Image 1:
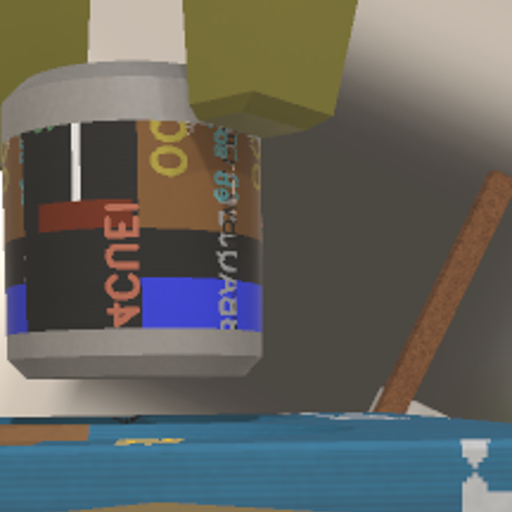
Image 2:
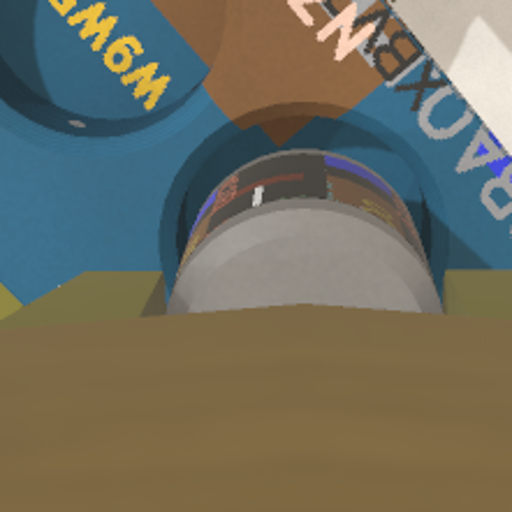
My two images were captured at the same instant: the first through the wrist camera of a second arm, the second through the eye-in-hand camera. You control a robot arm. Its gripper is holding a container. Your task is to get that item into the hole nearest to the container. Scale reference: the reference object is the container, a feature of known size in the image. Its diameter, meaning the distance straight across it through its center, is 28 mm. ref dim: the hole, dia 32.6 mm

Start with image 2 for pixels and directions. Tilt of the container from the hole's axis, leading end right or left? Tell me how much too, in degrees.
0.0°
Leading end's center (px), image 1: (135,377)
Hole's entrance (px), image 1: (136,419)
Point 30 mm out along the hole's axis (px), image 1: (131,143)
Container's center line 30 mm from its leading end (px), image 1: (130,99)
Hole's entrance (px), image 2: (304,247)
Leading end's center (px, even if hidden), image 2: (304,259)
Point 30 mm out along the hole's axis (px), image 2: (304,334)
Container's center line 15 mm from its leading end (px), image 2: (304,300)
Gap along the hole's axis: 4.7 mm
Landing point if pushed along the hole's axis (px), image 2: (304,247)
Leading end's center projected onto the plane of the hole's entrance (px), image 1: (136,419)
